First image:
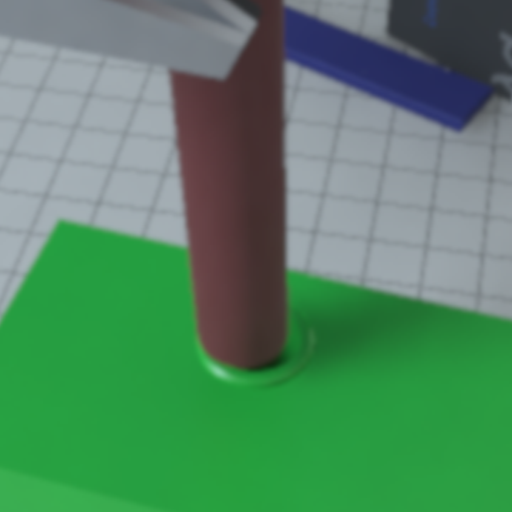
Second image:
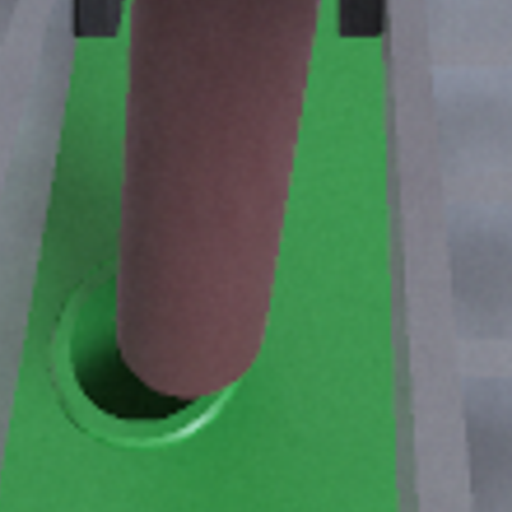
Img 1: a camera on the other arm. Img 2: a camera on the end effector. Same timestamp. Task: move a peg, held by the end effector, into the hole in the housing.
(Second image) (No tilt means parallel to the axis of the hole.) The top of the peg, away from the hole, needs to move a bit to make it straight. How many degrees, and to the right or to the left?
5° to the left
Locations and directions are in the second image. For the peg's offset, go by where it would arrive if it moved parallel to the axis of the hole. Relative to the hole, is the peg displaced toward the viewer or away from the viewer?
Toward the viewer
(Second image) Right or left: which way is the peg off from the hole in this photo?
It's off to the right.
